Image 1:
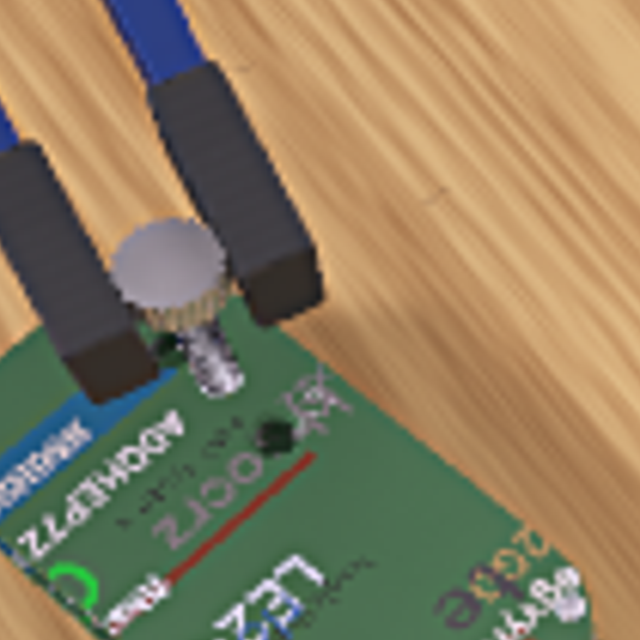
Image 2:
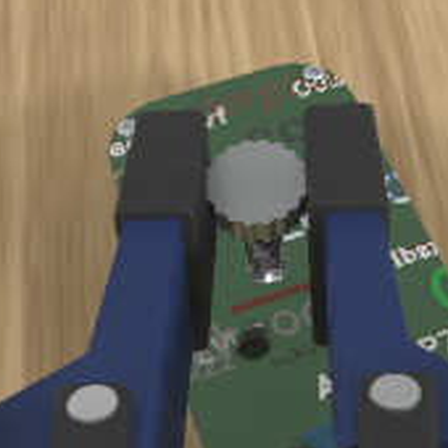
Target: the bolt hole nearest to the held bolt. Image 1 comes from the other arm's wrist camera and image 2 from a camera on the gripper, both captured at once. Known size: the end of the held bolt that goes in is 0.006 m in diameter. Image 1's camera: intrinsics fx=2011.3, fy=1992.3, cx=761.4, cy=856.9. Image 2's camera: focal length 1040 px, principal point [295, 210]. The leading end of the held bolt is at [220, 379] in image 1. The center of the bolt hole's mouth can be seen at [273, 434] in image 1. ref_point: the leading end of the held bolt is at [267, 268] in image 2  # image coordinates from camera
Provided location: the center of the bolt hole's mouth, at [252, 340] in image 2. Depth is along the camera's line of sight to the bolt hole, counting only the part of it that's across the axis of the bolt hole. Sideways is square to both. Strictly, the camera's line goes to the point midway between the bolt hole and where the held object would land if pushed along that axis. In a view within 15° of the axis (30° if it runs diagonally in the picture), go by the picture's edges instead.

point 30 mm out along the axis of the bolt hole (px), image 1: [213, 305]
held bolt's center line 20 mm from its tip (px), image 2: [258, 196]
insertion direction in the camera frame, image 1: [0.03, 0.36, 0.93]

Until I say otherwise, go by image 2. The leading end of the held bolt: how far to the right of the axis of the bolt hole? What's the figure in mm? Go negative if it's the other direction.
3.6

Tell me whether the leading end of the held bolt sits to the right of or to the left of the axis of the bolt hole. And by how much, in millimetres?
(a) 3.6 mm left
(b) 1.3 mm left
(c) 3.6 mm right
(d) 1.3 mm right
c

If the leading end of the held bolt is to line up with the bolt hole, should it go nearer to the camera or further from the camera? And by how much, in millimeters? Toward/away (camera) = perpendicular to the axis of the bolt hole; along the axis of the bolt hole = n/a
nearer, 2.2 mm
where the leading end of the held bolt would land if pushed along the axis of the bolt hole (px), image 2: [272, 326]
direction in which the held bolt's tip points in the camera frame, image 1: [0.02, 0.39, 0.92]
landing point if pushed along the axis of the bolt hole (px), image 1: [258, 457]
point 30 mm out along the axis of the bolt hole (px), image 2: [240, 245]
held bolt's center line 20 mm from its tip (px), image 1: [176, 281]
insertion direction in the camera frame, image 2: [0.02, 0.57, 0.82]

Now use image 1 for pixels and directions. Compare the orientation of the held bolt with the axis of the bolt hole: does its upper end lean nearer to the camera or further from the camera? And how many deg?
further, 1°
